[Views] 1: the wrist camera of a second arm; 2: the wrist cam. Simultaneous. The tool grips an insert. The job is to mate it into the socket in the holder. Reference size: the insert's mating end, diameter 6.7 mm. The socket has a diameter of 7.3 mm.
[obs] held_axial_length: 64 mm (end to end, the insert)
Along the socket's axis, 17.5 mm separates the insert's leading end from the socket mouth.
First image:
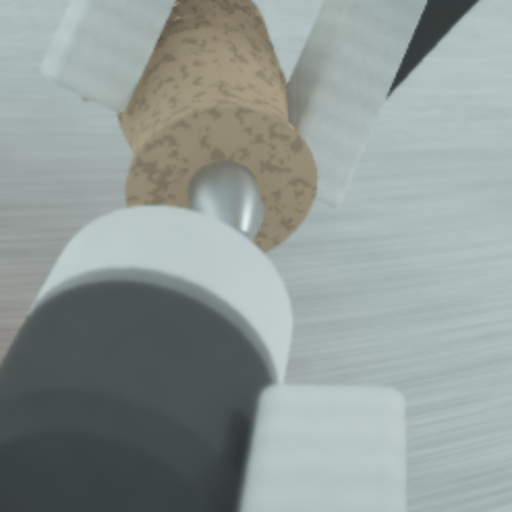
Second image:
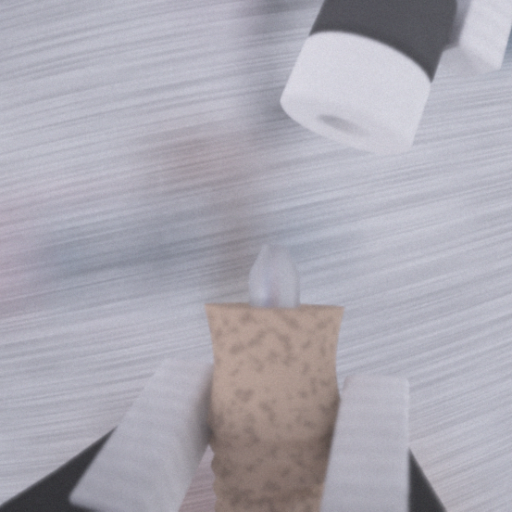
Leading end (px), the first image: (234, 241)
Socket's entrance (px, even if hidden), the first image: (171, 310)
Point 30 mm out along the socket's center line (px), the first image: (231, 144)
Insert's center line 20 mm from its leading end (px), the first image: (207, 122)
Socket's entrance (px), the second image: (343, 128)
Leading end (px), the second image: (275, 245)
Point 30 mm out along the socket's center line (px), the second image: (266, 345)
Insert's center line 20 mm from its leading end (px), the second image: (275, 395)
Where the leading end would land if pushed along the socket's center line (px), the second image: (319, 124)
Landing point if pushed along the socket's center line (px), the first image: (201, 352)
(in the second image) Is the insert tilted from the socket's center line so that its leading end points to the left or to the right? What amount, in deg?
18° left
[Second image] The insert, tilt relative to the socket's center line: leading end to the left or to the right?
Left
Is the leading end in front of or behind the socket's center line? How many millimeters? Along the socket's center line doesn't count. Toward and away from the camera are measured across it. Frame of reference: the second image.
2.9 mm behind
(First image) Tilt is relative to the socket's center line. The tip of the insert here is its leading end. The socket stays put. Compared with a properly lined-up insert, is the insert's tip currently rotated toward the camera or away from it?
The tip is rotated 4° away from the camera.
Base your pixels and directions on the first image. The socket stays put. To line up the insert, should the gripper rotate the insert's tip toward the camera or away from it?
Rotate the tip 4° toward the camera.
